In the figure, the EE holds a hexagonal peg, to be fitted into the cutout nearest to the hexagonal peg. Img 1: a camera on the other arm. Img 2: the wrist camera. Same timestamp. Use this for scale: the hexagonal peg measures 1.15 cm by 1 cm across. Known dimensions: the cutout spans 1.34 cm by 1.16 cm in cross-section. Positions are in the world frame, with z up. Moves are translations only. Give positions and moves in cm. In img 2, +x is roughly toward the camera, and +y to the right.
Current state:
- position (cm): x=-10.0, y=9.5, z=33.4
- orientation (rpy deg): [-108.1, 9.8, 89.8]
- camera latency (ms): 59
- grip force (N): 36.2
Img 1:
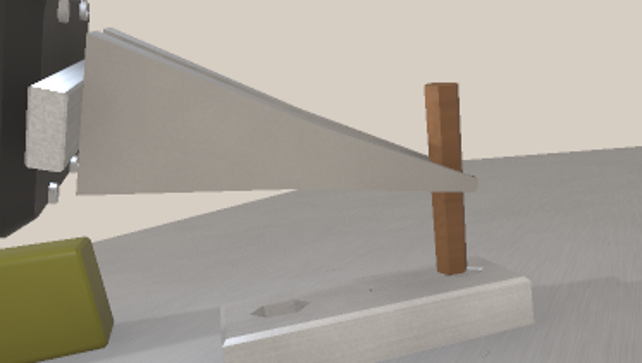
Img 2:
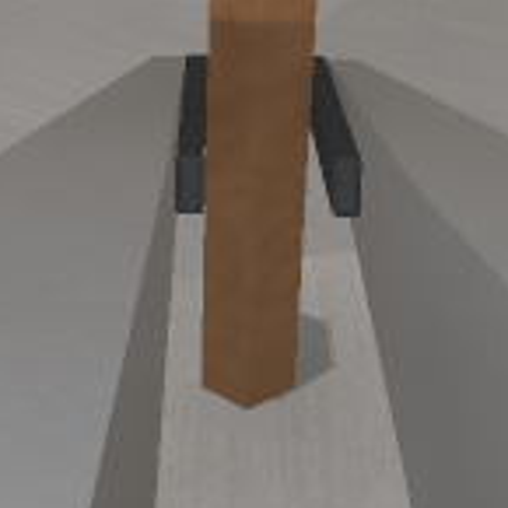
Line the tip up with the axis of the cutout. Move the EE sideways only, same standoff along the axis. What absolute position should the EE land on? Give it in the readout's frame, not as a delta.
x=-10.3, y=9.8, z=33.4
